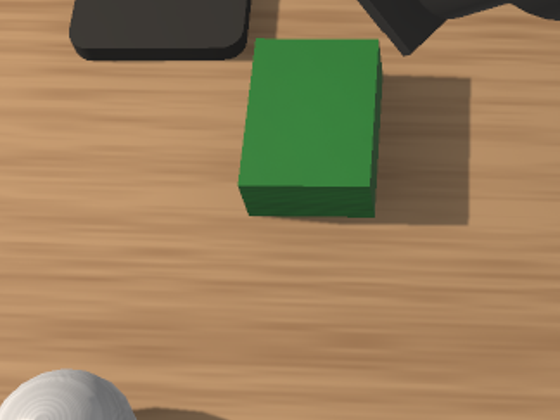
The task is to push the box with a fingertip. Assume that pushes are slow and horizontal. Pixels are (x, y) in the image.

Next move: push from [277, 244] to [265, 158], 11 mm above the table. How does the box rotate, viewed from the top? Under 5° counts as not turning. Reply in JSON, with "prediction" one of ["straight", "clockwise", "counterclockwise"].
{"prediction": "clockwise"}
